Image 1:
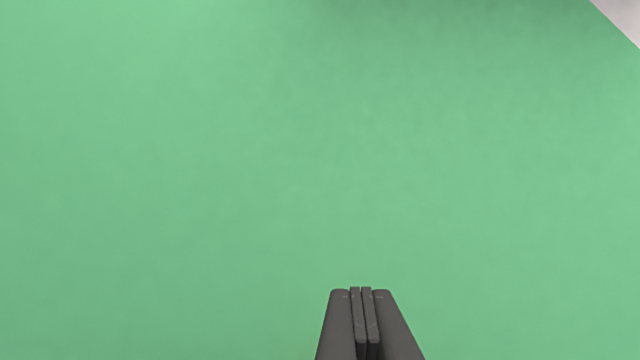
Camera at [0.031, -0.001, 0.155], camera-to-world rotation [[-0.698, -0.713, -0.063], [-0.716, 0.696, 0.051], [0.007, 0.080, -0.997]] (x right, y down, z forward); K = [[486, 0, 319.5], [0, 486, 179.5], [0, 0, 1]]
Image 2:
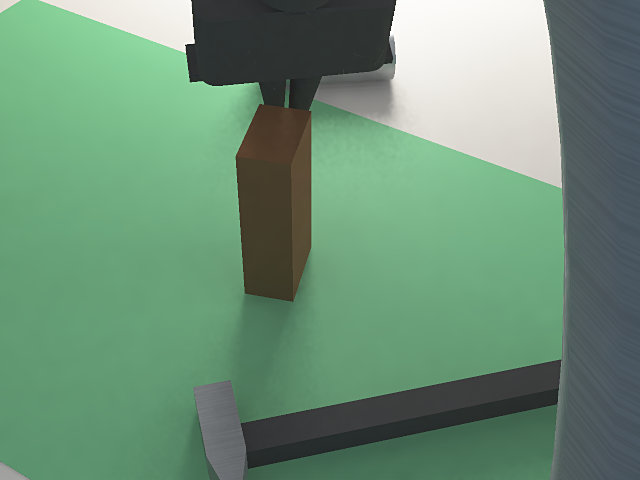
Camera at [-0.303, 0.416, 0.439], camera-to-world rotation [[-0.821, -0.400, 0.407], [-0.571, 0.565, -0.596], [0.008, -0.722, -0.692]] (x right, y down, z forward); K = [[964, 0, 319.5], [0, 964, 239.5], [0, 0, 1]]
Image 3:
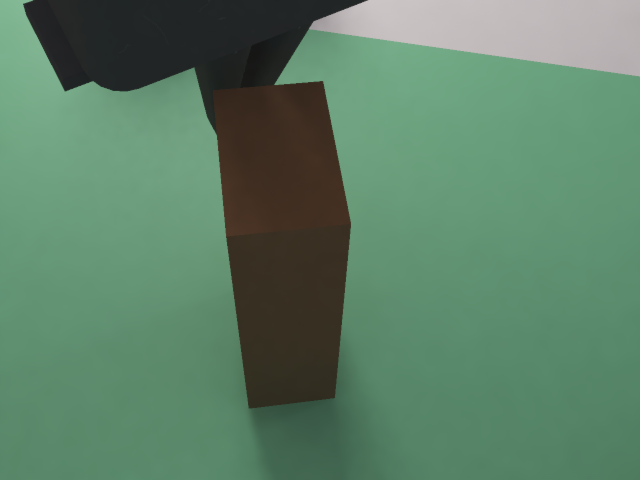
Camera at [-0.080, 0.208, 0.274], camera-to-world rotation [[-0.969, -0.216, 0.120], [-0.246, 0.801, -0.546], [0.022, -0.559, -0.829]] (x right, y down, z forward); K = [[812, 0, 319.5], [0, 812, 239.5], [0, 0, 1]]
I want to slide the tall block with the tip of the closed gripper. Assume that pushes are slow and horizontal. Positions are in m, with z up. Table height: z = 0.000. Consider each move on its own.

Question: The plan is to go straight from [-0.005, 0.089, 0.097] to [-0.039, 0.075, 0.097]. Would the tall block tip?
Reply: Yes

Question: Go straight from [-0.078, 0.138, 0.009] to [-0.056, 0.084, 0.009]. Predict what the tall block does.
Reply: It slides, and turns counterclockwise by about 15° (seen from above).
